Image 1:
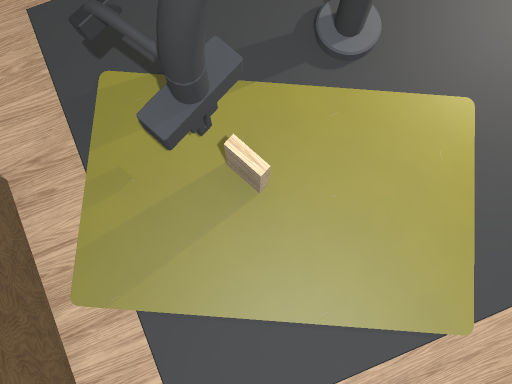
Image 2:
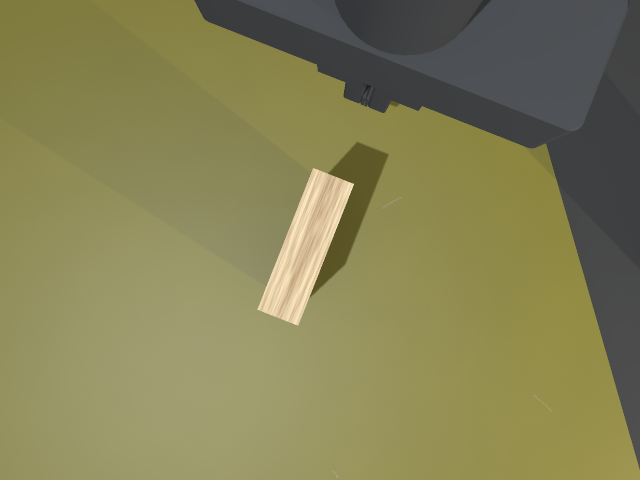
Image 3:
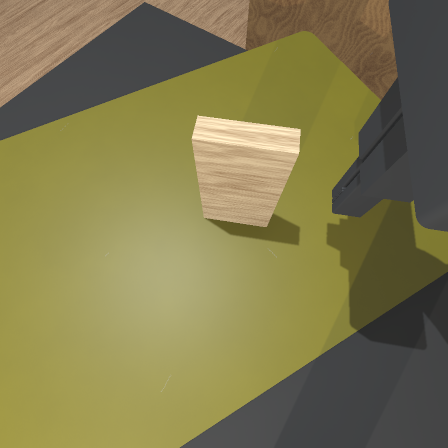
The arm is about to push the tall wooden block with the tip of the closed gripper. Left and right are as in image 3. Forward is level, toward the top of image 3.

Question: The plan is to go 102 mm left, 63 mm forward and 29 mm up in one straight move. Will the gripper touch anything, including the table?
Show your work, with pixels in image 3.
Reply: Path of the gripper's tip: (346, 203) to (207, 105)
Height above the table: 49 mm to 78 mm
After 42 mm, a finger hits the tall wooden block at (298, 149).
Answer: Yes.
